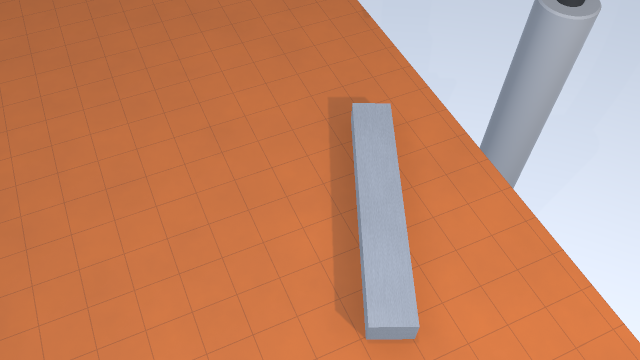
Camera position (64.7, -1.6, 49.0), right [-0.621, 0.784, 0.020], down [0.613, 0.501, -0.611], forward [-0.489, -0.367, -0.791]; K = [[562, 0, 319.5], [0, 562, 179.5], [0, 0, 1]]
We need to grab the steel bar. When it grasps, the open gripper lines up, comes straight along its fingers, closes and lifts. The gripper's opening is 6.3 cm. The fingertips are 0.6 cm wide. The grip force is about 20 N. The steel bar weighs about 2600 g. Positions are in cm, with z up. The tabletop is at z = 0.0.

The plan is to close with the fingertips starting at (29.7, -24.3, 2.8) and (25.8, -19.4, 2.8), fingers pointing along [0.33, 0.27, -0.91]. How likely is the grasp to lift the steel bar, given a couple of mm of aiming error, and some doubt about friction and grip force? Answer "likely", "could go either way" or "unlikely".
unlikely
